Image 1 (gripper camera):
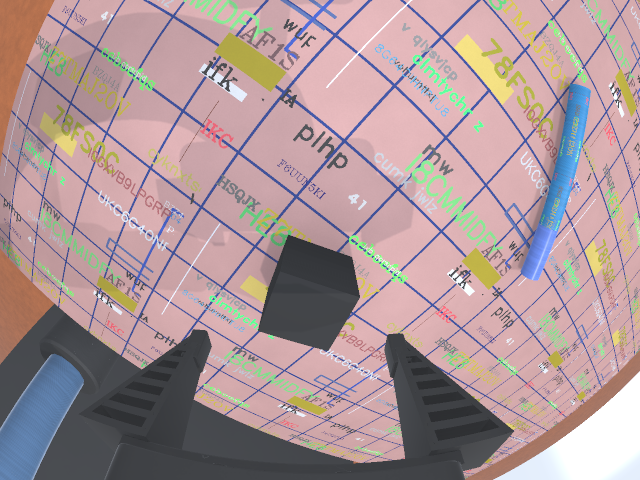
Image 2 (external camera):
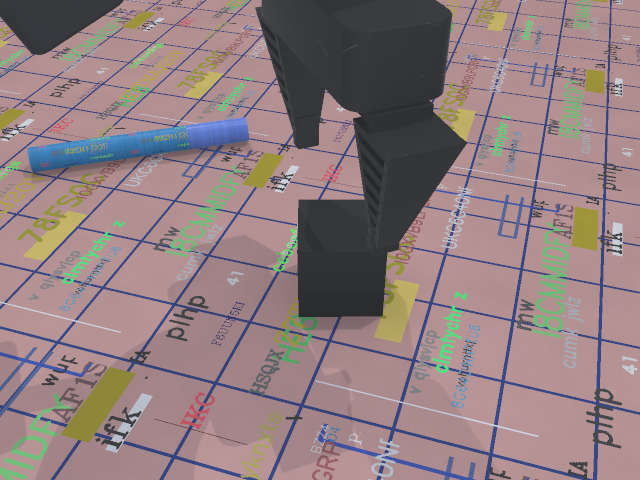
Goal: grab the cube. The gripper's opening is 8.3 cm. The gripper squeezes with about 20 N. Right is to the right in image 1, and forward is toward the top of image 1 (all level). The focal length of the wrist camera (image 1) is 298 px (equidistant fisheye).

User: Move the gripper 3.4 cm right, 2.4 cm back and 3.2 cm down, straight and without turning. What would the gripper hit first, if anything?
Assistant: The cube

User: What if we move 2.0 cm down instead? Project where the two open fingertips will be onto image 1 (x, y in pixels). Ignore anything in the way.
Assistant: (220, 313) and (378, 315)

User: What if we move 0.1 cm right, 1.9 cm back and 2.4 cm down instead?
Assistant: (229, 334) and (374, 336)
